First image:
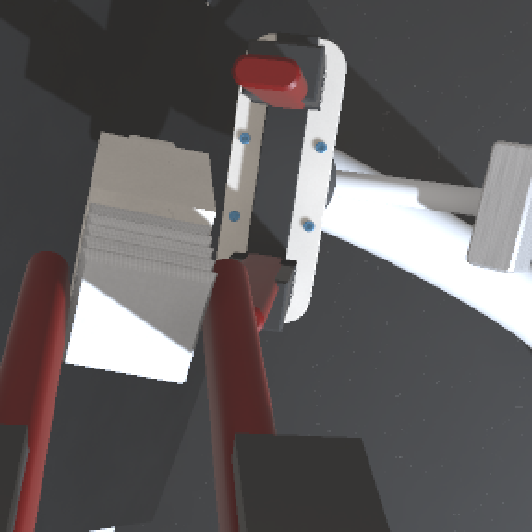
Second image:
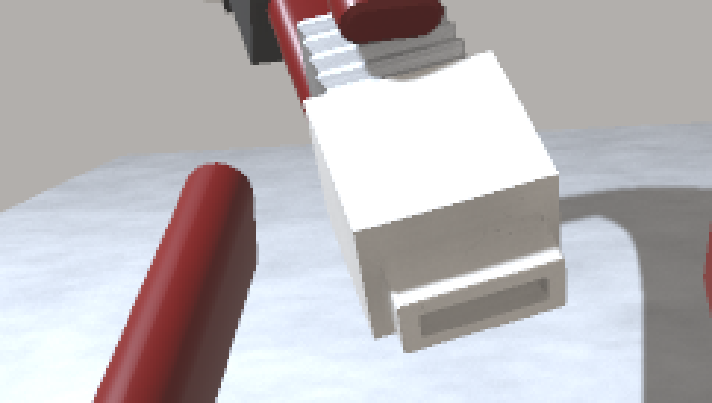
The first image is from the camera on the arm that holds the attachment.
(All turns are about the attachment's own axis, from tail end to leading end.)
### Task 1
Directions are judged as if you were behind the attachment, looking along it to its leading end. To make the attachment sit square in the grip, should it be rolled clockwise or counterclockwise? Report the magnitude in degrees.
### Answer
counterclockwise, 10°
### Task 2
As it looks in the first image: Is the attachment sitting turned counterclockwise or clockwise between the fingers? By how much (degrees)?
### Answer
clockwise, 10°
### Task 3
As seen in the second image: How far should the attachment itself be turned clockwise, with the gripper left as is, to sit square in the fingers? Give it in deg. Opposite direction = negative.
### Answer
10
